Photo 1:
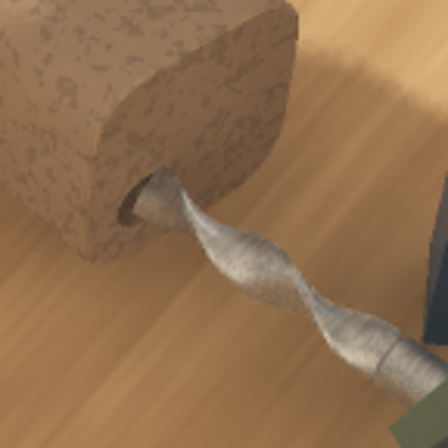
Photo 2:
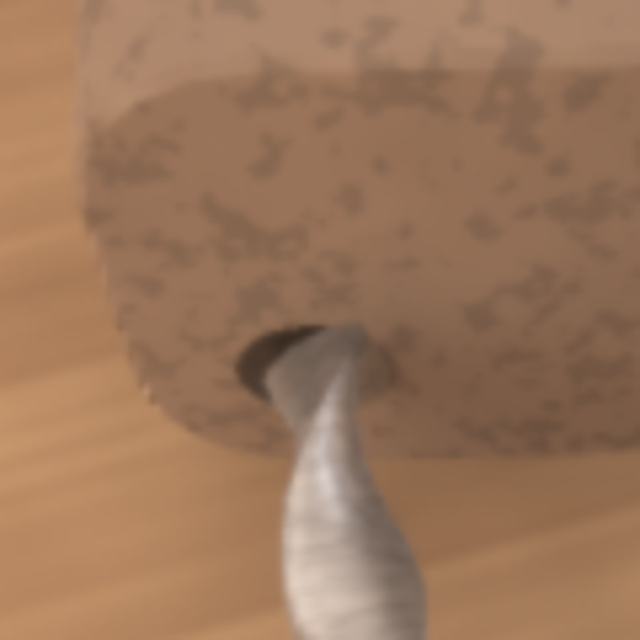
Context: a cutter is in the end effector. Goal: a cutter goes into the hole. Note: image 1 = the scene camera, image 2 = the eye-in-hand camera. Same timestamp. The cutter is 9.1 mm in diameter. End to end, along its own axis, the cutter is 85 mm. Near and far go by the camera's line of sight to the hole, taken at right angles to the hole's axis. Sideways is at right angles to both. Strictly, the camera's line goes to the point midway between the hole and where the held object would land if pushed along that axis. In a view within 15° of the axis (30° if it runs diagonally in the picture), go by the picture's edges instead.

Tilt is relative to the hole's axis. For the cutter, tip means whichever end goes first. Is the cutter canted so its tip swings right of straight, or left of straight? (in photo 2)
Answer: Left

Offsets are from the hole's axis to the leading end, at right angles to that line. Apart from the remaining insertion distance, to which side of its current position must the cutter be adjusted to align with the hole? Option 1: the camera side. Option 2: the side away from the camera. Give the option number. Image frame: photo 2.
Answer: 2

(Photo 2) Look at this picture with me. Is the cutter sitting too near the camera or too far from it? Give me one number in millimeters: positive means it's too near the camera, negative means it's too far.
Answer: +3.1 mm
